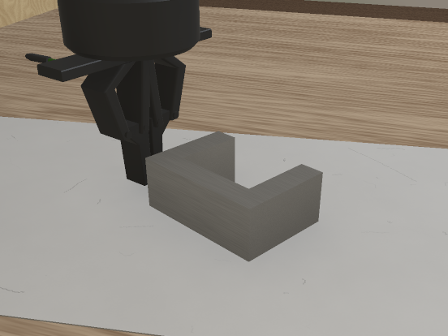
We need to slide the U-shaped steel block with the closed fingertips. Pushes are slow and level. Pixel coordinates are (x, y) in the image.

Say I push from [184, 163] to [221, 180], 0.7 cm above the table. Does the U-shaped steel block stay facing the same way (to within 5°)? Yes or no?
No
